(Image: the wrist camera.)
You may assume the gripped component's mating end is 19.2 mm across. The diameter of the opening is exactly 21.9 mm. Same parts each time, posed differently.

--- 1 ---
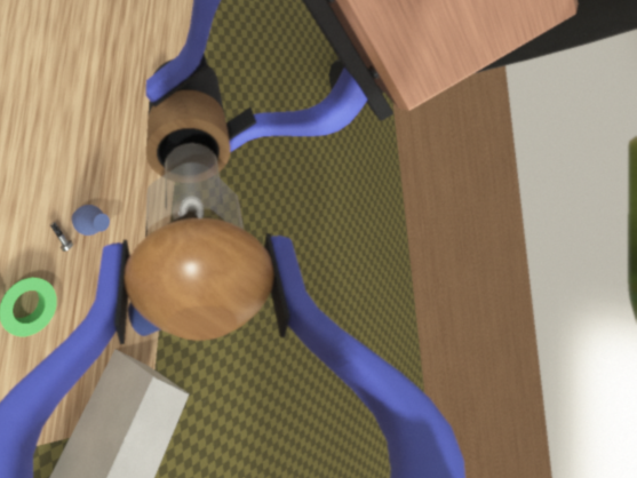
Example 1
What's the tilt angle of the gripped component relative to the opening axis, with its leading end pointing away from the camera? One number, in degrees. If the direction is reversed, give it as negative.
0.0
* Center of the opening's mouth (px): (188, 152)

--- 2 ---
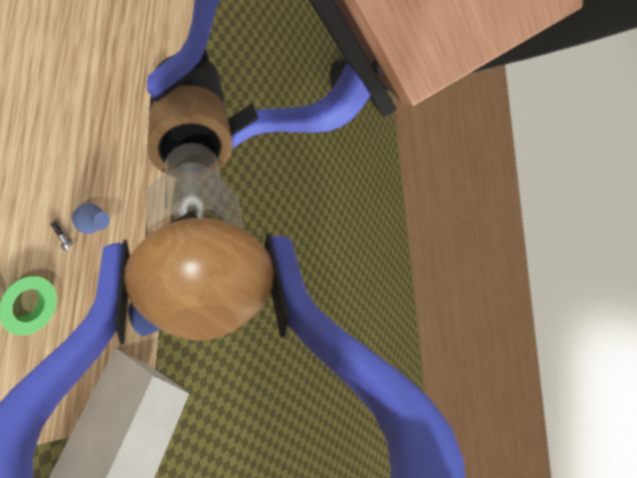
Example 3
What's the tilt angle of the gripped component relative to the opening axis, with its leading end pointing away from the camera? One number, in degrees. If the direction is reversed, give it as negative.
0.0
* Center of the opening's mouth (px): (189, 148)

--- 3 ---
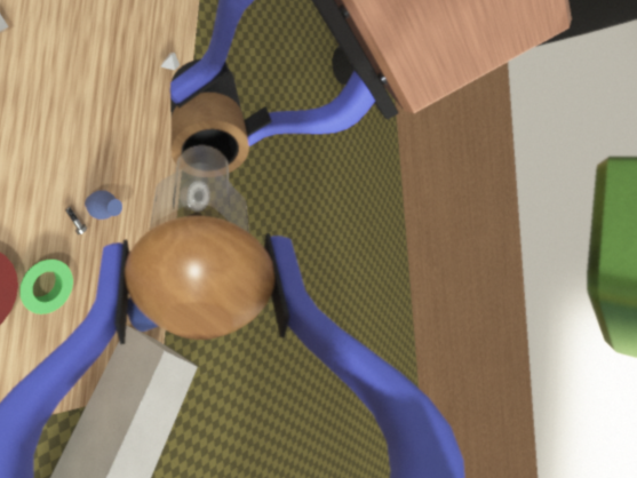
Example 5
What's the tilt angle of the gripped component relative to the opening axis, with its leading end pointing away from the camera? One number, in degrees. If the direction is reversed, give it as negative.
5.4
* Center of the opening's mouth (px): (210, 150)

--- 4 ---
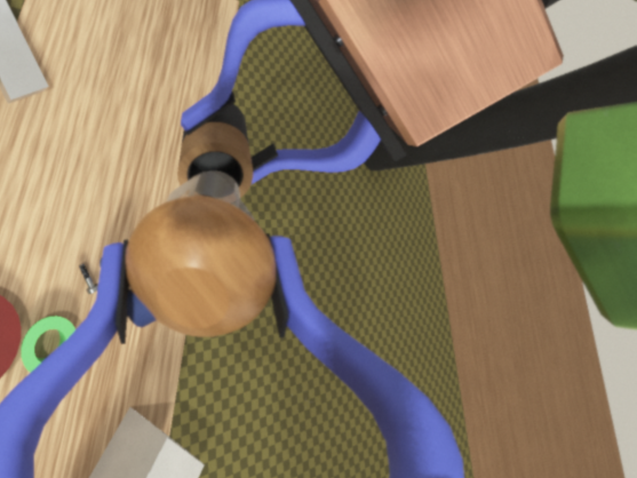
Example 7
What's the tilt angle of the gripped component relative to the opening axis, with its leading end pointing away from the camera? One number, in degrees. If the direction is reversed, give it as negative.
11.2
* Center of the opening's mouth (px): (215, 175)

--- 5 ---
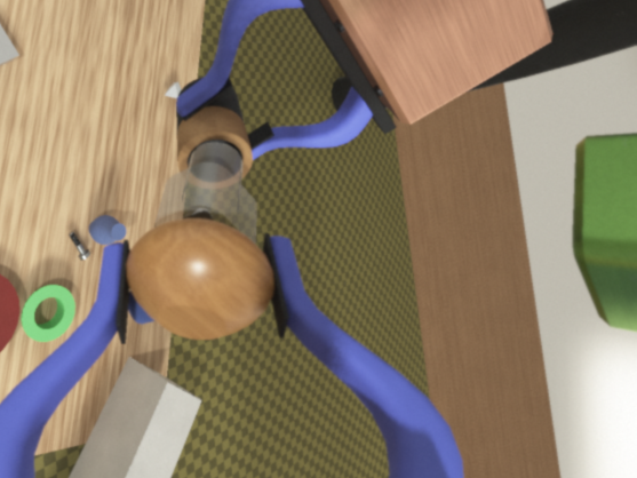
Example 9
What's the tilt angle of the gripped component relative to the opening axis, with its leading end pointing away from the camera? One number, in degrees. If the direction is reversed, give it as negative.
-2.1
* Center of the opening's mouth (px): (215, 161)

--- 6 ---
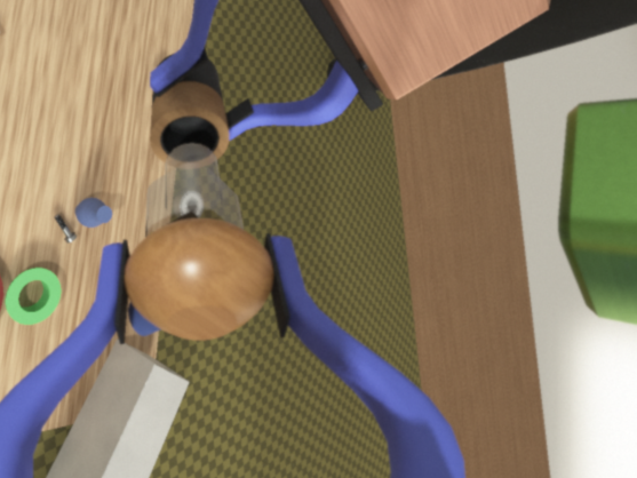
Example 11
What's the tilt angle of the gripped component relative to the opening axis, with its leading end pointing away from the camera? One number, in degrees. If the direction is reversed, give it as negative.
0.0
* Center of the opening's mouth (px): (189, 140)

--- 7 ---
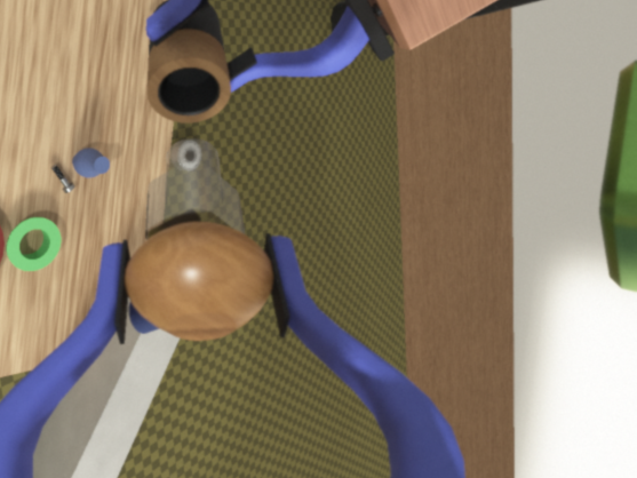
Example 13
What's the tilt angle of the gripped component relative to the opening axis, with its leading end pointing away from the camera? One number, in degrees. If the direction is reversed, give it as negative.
2.7
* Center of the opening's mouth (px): (188, 92)
